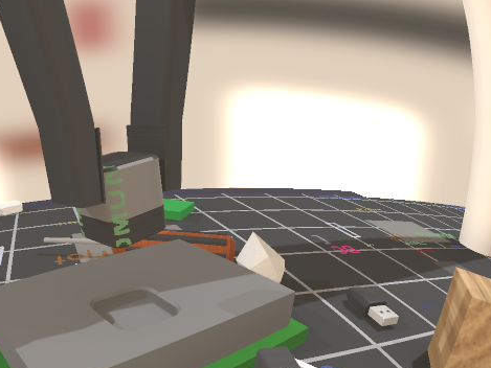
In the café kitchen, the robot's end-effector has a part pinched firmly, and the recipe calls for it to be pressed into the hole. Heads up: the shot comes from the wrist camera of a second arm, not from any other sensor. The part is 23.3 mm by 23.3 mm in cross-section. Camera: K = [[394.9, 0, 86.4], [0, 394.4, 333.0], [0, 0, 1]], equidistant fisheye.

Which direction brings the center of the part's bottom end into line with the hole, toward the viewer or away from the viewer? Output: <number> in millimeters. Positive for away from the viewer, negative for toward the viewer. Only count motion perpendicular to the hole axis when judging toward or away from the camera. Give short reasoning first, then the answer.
Bottom at (123, 232), hole at (135, 305)
Gap along the axis ≈ 26.6 mm
Pushed straight in, it lands at (126, 300)
Its miss has a component of 5.4 px away from the viewer
Scale that way ≈ 1.27 px/mm
Offset = 5.4 / 1.27 = 4.3 mm
=> -4.3
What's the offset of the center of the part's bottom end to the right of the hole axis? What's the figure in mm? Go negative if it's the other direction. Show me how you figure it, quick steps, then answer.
Bottom at (123, 232), hole at (135, 305)
Gap along the axis ≈ 26.6 mm
Pushed straight in, it lands at (126, 300)
Its miss has a component of 8.8 px to the left
Scale that way ≈ 2.72 px/mm
Offset = 8.8 / 2.72 = 3.2 mm
=> -3.2
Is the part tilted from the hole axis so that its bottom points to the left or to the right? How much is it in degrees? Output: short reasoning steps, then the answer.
Bottom at (123, 232)
20 mm back along its center line: (115, 176)
If it were straight, that would be at (121, 174)
The difference has a component of 6.1 px to the left
At about 3.08 px/mm, that's 6.1 / 3.08 = 2.0 mm
Its top leans asin(2.0 / 20) = 6° that way, so its bottom points to the right
=> Right, 6°
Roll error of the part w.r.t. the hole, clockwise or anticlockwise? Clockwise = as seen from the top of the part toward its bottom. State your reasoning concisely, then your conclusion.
Across its bottom, its midline runs from (98, 242) to (146, 222)
Matched to the hole, that would run from (96, 241) to (149, 223)
So it's rolled about 7° anticlockwise
=> Anticlockwise
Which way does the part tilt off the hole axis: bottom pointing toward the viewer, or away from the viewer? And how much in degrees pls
Away, 4°
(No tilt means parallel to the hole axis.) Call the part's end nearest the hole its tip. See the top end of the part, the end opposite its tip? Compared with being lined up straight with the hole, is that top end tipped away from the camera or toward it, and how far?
Toward the camera, 4 degrees.
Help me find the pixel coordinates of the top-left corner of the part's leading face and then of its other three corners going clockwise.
(80, 235), (127, 217), (168, 228), (119, 250)
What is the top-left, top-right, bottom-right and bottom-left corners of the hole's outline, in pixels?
(87, 301), (143, 284), (185, 310), (124, 332)
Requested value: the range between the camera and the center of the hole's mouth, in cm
14.3 cm
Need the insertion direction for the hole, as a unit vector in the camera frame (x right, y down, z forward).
[0.07, 0.85, 0.53]
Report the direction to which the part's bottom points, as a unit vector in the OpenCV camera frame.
[0.18, 0.80, 0.57]
